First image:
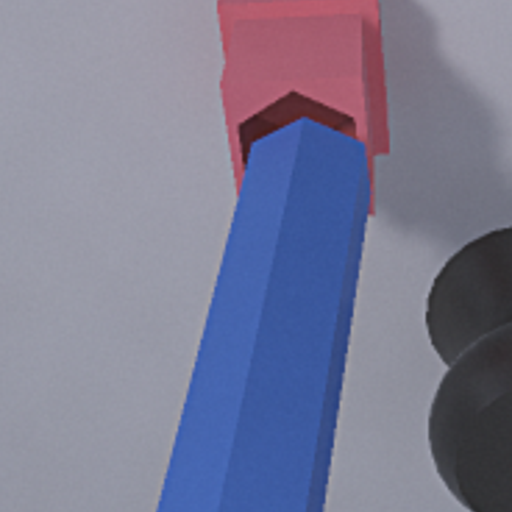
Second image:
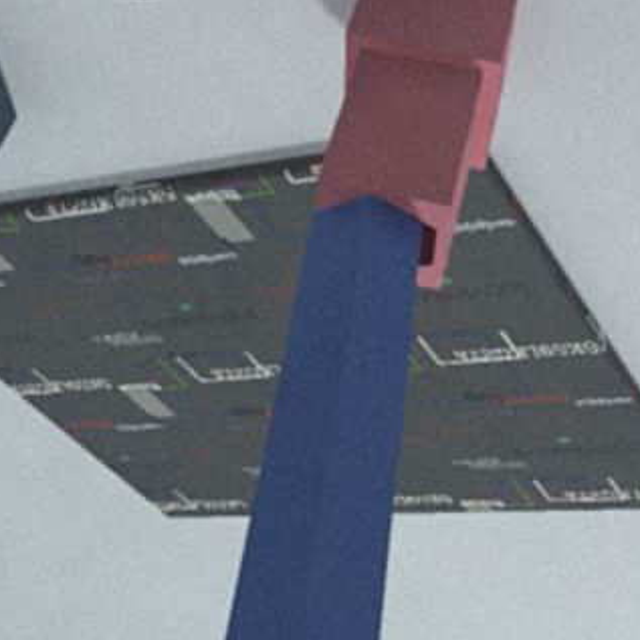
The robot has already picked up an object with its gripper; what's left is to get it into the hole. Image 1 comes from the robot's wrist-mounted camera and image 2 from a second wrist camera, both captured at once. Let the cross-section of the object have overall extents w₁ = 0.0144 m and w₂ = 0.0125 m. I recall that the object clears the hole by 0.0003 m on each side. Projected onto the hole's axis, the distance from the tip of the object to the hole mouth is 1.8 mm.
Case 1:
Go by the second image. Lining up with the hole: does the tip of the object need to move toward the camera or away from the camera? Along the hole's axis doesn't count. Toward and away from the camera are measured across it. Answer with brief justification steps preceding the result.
The second image: tip at (366, 240), hole at (380, 236)
The first image: tip at (312, 168), hole at (300, 152)
Let g be the gap along the axis, d the offset away from the second image's camera, and s the offset to the right in the second image
s ≈ -1.5 mm
In the second image it looks 0.9 mm out along the axis: 0.84 g + 0.55 d = 0.9
In the first image it looks 1.7 mm out along the axis: 0.43 g - 0.9 d + 0.06 s = 1.7
Solving: g = 1.8 mm, d = -1.1 mm
Final answer: Away
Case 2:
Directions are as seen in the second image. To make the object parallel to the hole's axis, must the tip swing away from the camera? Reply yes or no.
No
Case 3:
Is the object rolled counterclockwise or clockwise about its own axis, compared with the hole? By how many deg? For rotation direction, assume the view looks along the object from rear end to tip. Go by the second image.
0°
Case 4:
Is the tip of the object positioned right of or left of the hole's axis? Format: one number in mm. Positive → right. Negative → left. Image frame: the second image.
-1.5
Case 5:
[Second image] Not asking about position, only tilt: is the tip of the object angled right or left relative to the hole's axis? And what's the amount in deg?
5° left
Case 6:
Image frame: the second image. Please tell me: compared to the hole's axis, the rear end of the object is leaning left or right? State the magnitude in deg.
5° right
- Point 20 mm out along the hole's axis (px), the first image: (292, 237)
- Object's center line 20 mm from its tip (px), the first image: (287, 293)
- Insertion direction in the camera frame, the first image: [-0.12, -0.51, 0.85]
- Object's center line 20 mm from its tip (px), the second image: (345, 374)
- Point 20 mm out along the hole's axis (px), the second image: (337, 389)
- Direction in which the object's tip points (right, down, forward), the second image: [0.03, -0.56, 0.83]
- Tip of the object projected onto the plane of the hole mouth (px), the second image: (370, 228)
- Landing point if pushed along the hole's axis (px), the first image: (313, 161)
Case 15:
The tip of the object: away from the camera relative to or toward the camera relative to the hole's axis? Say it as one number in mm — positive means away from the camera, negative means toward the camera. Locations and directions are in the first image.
1.0
